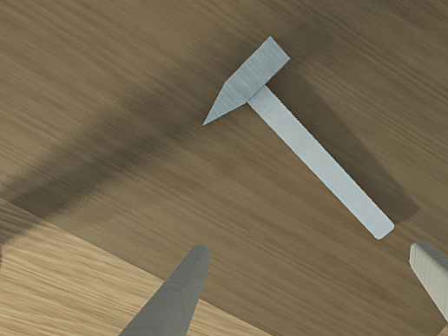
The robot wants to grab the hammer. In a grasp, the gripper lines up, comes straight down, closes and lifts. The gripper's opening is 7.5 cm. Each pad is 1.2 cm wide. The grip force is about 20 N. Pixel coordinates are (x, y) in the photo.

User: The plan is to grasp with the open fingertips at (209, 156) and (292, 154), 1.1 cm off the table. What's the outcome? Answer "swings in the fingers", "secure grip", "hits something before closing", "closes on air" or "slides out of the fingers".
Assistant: hits something before closing
